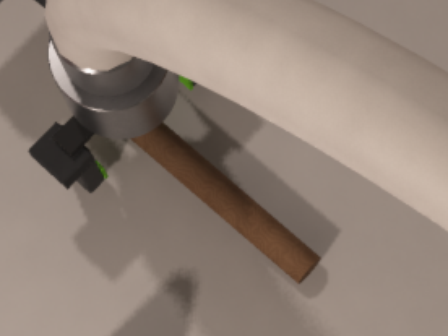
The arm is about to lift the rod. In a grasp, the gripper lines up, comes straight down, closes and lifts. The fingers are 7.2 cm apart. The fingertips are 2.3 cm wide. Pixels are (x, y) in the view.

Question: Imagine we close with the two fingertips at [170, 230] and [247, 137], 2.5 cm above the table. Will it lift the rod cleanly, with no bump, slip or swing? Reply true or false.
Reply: false
